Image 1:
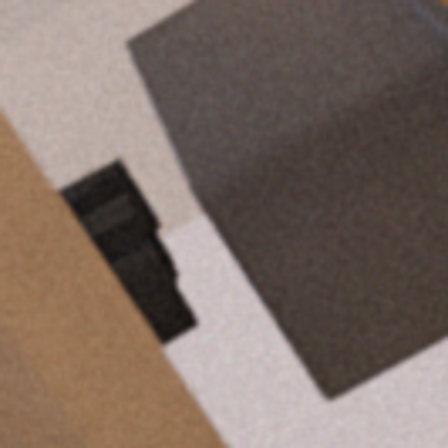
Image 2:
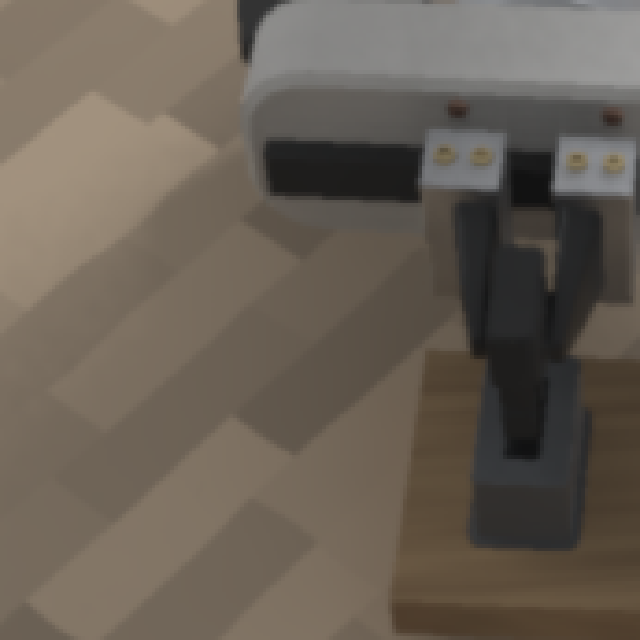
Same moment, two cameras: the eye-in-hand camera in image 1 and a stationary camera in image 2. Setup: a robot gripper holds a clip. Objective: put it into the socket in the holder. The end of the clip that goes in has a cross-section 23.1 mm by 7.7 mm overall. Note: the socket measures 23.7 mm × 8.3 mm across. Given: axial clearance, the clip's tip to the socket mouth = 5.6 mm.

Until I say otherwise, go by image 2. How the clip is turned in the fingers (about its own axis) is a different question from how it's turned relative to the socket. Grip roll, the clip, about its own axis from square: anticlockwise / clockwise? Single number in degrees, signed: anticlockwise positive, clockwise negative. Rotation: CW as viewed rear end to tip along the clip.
0.0

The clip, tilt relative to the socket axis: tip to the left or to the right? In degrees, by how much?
0.8° right

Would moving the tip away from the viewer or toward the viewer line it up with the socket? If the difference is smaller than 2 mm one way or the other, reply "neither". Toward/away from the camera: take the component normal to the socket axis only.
neither

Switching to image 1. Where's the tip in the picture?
(157,234)

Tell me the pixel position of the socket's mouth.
(211,201)

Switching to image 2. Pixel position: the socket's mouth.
(526,417)

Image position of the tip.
(525,400)

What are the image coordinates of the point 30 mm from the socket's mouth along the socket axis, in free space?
(520,331)

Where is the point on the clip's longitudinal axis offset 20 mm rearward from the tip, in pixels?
(519,343)

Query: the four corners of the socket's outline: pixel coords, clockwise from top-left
(513,374), (549,376), (540,460), (502,458)

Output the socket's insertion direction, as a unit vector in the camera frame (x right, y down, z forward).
[-0.03, 0.61, 0.79]

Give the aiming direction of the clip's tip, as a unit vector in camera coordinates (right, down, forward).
[-0.02, 0.61, 0.79]

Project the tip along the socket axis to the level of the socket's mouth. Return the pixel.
(526,416)

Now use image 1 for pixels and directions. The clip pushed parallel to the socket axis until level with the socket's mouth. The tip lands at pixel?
(212,202)
